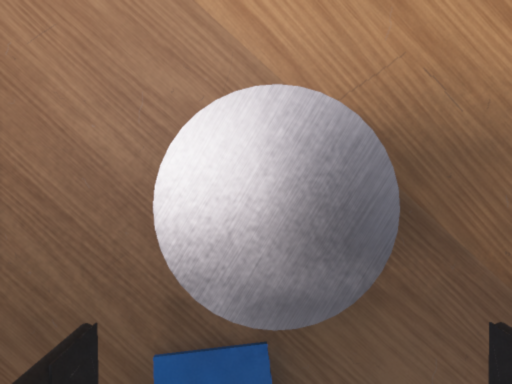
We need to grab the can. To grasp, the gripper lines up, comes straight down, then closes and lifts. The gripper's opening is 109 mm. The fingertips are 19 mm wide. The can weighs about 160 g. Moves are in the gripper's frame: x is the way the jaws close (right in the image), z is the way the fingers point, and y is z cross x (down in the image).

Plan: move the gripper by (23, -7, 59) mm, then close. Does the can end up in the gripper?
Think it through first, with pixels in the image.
Open fingertips: (204, 284) and (481, 283)
Their height above the table: 10 mm
Way in: a finger hits the can at (195, 273).
Answer: No.

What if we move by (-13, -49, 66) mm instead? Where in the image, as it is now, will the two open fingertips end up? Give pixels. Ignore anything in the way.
(115, 177) and (385, 175)

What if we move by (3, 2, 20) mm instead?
(128, 338) and (470, 337)

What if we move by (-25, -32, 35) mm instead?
(57, 227) and (371, 226)
